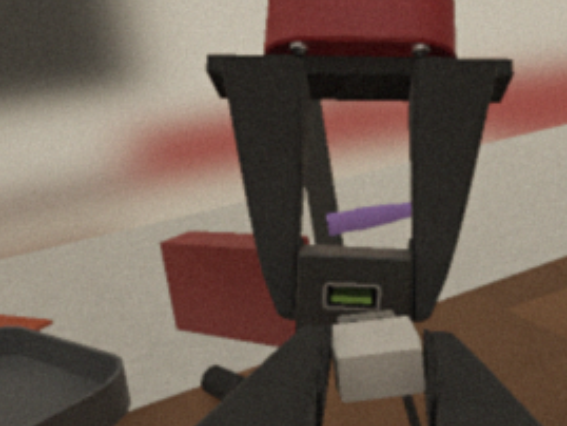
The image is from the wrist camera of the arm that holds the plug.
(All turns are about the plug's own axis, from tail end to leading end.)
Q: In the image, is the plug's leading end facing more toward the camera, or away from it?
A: Away
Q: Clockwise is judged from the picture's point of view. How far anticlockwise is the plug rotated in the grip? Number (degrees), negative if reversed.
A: 8
